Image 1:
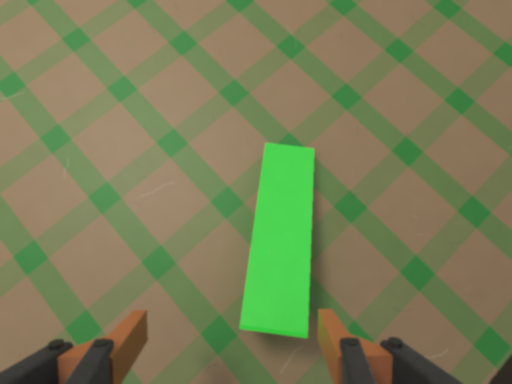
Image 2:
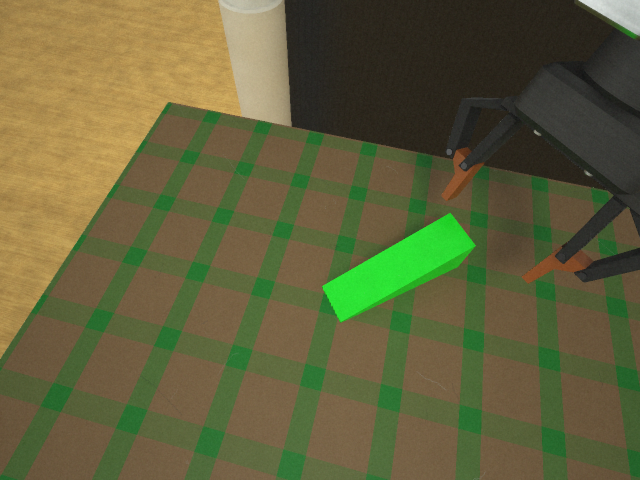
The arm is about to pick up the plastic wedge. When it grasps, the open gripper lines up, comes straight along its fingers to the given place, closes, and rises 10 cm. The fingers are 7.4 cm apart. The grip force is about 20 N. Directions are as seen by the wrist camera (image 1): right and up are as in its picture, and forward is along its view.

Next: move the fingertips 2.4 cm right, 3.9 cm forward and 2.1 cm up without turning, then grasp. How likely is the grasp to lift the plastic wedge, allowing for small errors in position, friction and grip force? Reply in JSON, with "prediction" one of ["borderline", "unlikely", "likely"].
{"prediction": "unlikely"}

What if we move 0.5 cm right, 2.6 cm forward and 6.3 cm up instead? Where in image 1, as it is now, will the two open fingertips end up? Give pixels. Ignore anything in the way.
(173, 182) and (318, 181)

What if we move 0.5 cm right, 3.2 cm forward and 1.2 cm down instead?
(175, 323) and (315, 323)

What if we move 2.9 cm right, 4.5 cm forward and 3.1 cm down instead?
(224, 348) and (354, 347)
